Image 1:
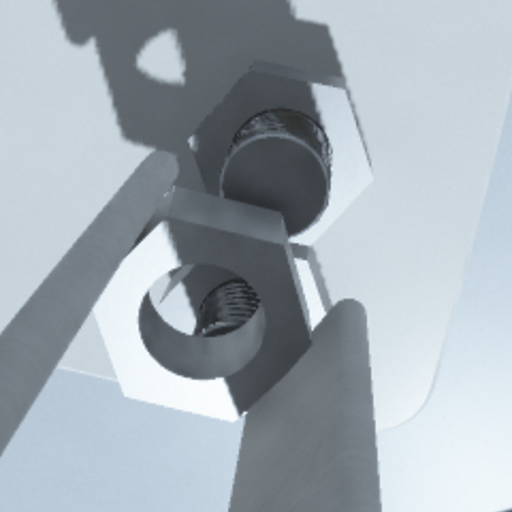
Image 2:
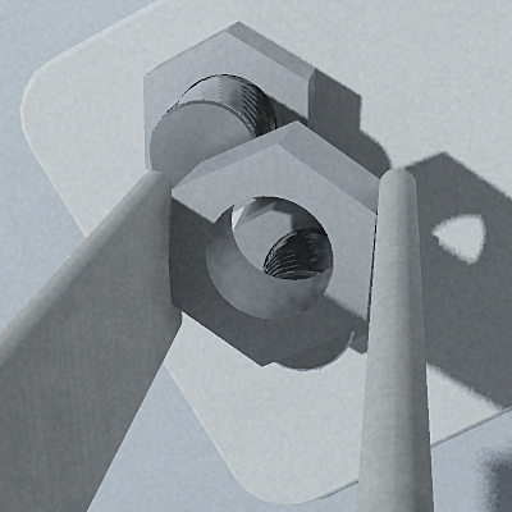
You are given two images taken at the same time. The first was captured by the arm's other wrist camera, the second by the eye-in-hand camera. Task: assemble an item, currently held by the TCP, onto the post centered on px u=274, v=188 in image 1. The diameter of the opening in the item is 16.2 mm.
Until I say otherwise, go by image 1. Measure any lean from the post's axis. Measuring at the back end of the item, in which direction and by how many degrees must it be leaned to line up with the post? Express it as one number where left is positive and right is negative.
+5°
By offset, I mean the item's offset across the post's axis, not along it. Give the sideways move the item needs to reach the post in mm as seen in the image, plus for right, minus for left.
+5.1 mm
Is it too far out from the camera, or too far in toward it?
Too far out from the camera, 15.1 mm.
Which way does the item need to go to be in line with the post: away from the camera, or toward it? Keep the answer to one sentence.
It needs to go toward the camera.
